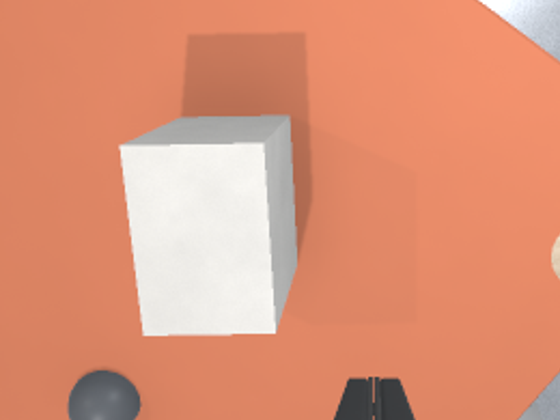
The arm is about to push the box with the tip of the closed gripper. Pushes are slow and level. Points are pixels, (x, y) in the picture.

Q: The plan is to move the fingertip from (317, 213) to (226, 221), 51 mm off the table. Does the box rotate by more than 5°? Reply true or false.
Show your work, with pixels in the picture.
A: In the picture, it goes mostly left.
The center of mass is at (223, 214). Projected to the push's height, it's at (219, 220).
The push's line passes through the center of mass.
Pushing left, through the center of mass, slides it with almost no turn.
Answer: false
